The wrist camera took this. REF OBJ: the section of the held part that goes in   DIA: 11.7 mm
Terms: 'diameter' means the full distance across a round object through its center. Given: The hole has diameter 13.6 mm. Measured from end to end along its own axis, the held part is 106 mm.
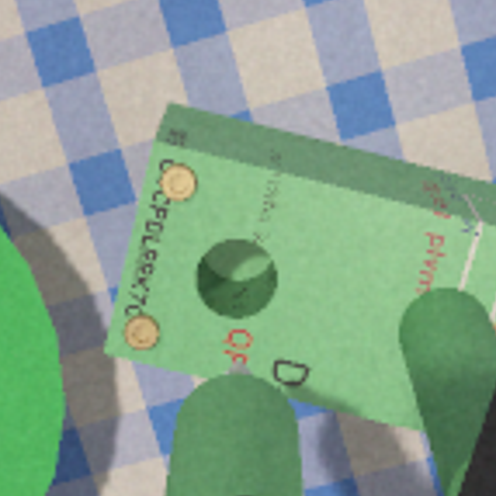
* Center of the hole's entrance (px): (236, 279)
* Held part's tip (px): (238, 369)
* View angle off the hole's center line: 14°
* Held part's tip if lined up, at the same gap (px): (231, 359)
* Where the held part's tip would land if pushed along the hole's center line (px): (242, 287)
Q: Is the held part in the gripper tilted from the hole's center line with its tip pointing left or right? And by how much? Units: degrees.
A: 0°
